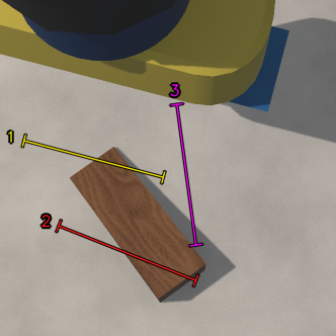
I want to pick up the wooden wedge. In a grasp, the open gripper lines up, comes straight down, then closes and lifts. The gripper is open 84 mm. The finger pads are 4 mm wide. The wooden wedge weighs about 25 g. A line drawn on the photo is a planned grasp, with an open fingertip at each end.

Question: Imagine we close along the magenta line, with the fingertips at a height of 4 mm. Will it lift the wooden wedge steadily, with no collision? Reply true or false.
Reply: false
